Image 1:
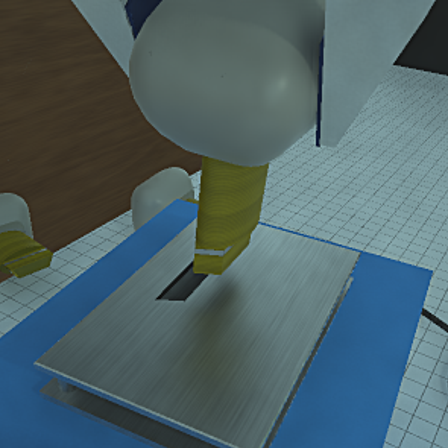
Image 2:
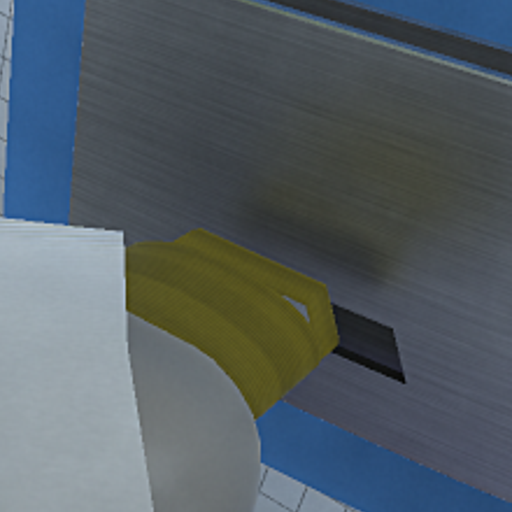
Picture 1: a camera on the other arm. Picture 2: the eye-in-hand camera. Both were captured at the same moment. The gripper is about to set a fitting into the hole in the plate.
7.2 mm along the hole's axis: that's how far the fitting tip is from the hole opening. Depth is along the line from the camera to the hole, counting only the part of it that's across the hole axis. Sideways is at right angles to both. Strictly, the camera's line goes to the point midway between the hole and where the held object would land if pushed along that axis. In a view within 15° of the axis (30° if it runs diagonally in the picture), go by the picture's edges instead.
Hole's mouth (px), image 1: (189, 279)
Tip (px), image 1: (224, 256)
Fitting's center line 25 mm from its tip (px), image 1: (235, 178)
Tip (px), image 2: (258, 277)
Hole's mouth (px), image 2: (320, 323)
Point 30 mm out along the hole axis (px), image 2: (204, 422)
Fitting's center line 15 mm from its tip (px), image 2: (197, 320)
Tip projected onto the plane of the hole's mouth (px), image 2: (284, 257)
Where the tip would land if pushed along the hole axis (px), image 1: (222, 275)

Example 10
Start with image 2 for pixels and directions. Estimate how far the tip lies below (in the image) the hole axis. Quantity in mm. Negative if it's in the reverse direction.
-10.8

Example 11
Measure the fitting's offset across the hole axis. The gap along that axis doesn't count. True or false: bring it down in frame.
True

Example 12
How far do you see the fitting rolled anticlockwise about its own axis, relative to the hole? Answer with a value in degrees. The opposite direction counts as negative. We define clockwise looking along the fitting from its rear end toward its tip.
-1

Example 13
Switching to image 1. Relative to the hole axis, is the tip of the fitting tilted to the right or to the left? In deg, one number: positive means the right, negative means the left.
-1
